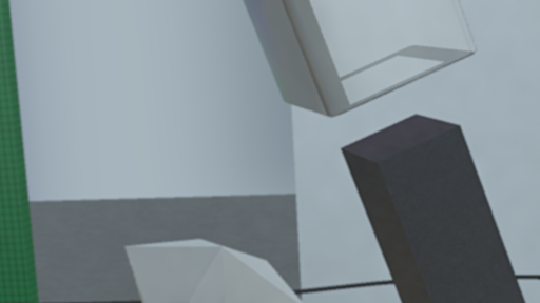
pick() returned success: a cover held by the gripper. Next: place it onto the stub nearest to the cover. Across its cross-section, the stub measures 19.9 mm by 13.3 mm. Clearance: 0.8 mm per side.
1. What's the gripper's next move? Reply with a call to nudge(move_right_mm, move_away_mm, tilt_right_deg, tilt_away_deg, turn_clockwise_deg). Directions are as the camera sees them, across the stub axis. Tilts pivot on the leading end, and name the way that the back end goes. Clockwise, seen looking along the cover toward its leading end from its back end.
nudge(0.0, 0.0, 0, 0, 0)

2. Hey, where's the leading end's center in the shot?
(375, 78)

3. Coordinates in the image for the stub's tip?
(397, 137)

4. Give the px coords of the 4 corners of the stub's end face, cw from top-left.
(340, 148), (415, 113), (460, 125), (377, 162)

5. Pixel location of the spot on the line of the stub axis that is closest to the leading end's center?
(375, 78)

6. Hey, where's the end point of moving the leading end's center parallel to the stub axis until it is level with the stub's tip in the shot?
(397, 137)

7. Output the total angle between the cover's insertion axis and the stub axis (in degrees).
0°
